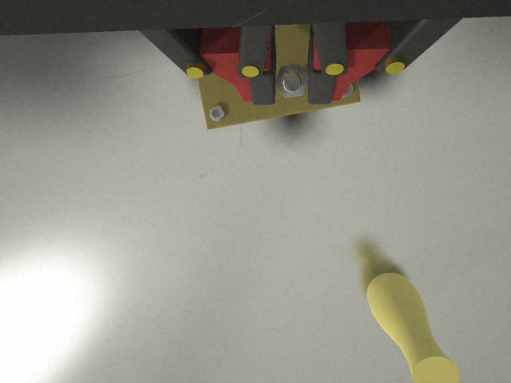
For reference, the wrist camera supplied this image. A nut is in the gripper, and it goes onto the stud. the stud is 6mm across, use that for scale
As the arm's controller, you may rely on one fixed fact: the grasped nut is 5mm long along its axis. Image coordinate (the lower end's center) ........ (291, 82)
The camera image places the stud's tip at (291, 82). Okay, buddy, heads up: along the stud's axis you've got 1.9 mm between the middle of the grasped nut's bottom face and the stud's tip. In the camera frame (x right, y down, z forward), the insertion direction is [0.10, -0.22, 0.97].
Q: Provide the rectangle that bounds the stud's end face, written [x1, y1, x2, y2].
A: [283, 73, 300, 91]

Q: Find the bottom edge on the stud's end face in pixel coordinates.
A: (291, 91)

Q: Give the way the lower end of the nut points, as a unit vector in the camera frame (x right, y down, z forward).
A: [0.10, -0.22, 0.97]

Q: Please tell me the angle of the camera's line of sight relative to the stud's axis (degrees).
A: 5°

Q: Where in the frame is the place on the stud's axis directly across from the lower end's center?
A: (291, 82)

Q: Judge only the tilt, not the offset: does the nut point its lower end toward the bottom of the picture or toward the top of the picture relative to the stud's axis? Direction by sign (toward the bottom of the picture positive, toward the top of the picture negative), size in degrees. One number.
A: 0
